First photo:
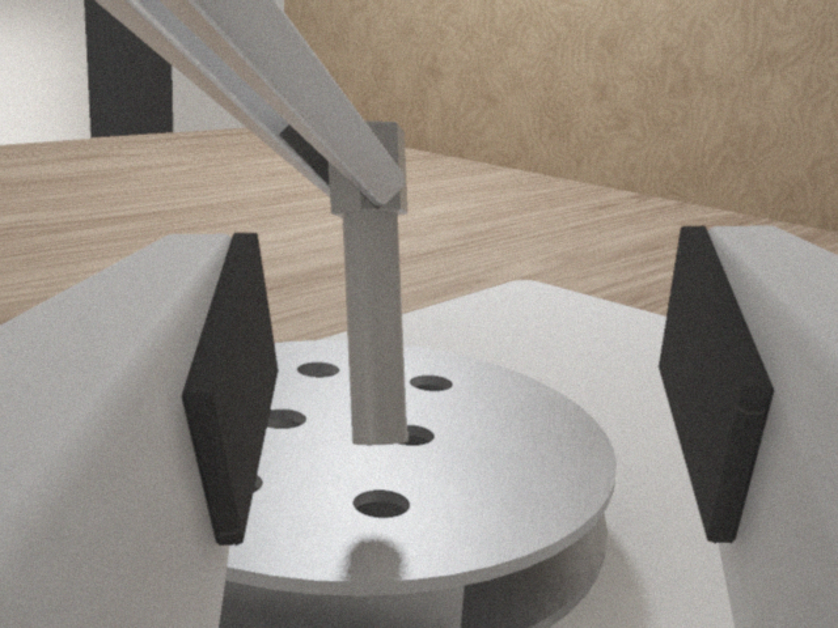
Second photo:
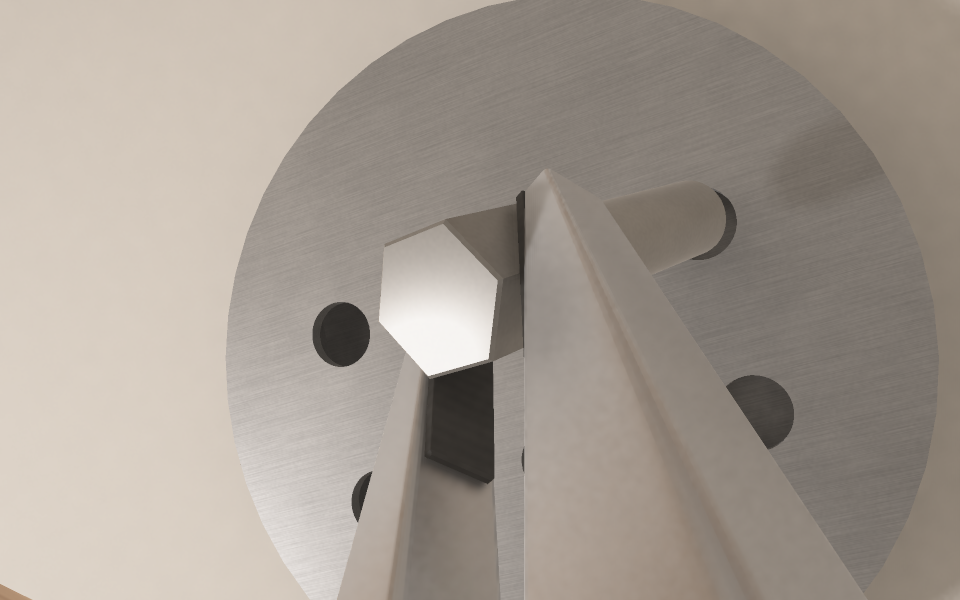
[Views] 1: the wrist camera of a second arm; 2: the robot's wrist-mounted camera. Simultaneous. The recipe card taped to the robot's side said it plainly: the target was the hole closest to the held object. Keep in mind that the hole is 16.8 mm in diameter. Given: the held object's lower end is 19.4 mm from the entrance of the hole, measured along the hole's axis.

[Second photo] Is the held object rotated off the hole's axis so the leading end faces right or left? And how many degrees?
Right, 14°

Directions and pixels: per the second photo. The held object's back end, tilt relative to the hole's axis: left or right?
Left

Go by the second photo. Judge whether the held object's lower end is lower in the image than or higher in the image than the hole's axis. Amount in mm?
Lower, 1.2 mm

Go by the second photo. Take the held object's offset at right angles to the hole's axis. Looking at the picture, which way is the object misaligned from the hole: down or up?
Down

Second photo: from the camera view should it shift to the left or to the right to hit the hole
to the left

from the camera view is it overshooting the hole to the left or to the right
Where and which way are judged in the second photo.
to the right

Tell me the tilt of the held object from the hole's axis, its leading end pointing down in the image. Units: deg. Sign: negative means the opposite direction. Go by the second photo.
-13

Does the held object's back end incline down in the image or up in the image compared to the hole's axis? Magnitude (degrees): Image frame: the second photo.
Down, 13°
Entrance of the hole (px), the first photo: x=381, y=503
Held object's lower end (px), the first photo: x=379, y=442
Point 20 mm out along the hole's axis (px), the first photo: x=384, y=440
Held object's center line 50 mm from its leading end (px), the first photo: x=372, y=263
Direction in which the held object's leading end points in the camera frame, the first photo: [0.04, 1.00, -0.01]
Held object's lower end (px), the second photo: x=689, y=218
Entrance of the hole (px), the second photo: x=698, y=223
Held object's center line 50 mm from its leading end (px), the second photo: x=572, y=256
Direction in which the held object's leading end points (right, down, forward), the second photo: [0.56, -0.19, 0.81]
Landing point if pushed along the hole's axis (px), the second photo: x=702, y=228
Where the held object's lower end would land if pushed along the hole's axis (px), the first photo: x=376, y=503

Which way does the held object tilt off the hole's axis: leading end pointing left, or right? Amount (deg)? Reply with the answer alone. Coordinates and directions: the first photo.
Right, 6°
